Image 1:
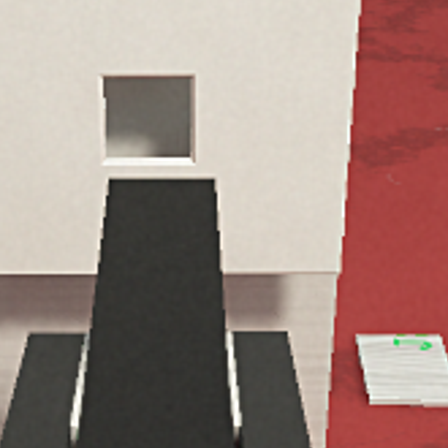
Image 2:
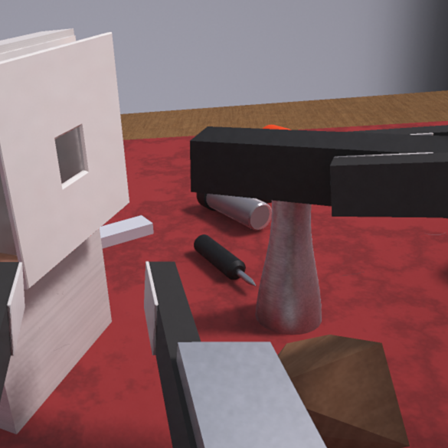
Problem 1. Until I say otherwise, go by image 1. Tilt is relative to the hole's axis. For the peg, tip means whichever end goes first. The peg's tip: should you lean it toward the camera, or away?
away
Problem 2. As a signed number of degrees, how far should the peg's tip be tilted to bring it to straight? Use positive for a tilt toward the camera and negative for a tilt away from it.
-2°
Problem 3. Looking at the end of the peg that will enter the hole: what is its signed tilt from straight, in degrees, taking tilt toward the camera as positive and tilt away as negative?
2°
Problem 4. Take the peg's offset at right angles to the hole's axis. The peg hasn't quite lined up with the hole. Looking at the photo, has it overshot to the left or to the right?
It has overshot to the right.
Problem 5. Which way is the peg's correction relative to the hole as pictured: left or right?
Left
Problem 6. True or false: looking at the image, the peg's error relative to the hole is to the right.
True
